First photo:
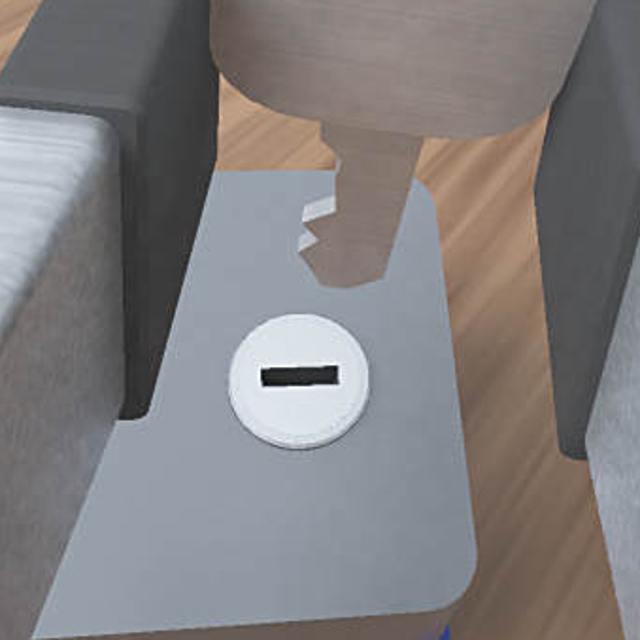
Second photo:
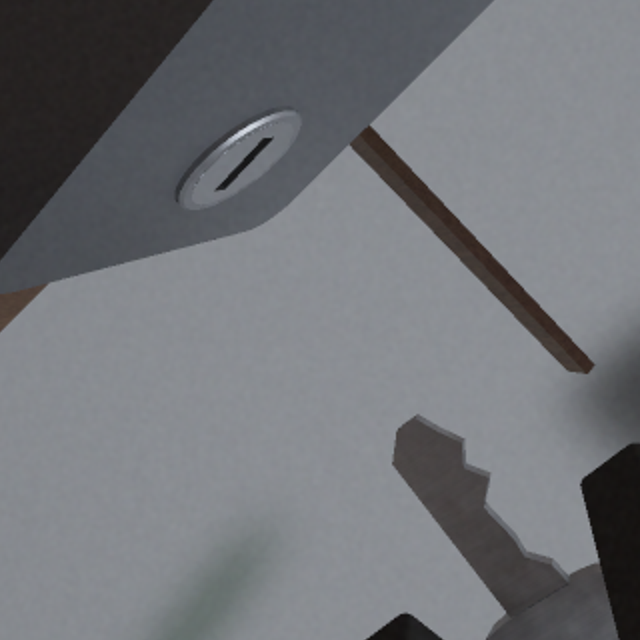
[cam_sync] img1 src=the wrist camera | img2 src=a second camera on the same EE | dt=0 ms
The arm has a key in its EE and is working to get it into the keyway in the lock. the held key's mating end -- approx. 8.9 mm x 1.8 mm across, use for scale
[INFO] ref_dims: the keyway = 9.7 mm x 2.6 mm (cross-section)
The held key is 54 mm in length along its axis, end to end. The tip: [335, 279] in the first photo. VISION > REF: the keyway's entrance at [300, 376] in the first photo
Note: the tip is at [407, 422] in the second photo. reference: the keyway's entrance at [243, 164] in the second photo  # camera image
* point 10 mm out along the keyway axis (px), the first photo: [305, 340]
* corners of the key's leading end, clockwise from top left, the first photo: [322, 269], [349, 273], [347, 289], [320, 285]
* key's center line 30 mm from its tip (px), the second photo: [554, 615]
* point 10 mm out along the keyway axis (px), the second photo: [297, 231]
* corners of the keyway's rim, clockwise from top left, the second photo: [263, 137], [274, 136], [224, 189], [213, 191]
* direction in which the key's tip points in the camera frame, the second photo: [-0.59, -0.80, -0.13]
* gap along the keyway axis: 36.2 mm
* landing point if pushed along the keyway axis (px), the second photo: [206, 174]
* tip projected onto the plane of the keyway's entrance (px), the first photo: [311, 426]
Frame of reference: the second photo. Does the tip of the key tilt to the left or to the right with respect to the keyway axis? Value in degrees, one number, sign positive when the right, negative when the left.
2
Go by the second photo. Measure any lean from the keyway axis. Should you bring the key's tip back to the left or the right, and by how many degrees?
The left, 2°
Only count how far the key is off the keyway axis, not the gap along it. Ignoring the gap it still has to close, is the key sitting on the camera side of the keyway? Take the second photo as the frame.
Yes
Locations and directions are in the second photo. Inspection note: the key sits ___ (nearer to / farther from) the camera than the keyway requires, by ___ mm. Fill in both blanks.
Nearer to, 5.1 mm
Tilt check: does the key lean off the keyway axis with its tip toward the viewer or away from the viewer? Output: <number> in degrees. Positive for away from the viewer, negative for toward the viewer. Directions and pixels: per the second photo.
-1
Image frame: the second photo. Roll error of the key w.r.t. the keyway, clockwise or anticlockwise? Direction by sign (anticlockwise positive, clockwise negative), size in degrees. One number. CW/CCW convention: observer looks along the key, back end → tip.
-9
